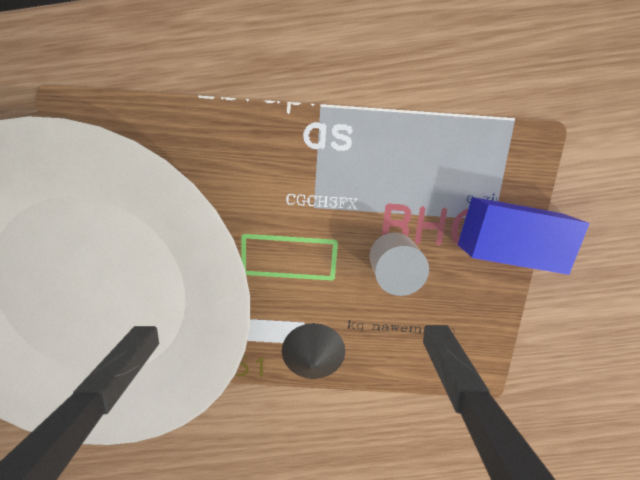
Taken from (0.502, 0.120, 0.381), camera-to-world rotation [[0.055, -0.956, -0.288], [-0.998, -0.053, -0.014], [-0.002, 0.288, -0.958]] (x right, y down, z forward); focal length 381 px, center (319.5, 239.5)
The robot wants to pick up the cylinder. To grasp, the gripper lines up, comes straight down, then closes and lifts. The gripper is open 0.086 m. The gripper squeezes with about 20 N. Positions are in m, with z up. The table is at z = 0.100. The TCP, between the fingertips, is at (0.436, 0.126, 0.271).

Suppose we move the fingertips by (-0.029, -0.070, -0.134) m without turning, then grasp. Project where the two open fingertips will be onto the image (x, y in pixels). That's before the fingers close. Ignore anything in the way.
(342, 274) and (468, 274)

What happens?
The fingers miss it, and close on air.
